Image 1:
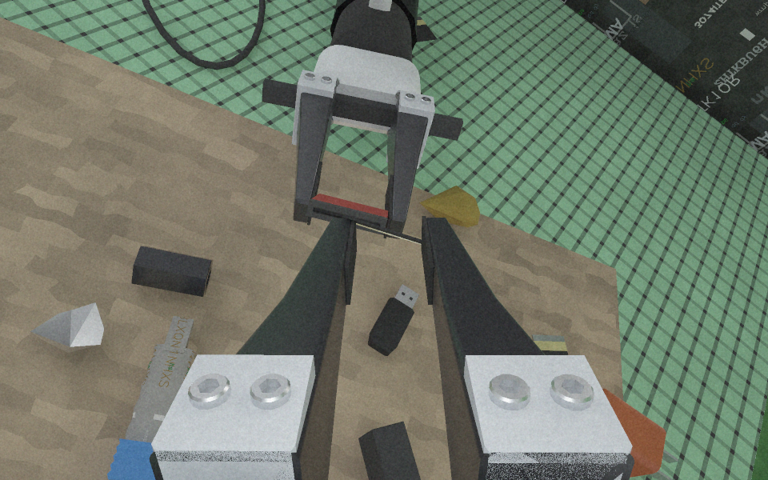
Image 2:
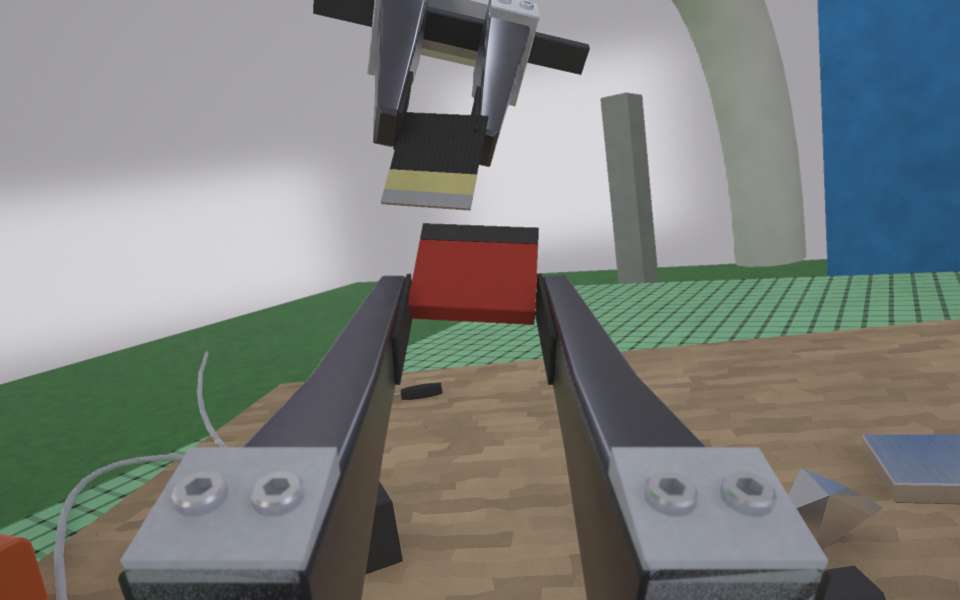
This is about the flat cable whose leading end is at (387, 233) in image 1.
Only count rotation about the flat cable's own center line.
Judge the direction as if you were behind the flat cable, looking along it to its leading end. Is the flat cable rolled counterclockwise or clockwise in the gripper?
clockwise
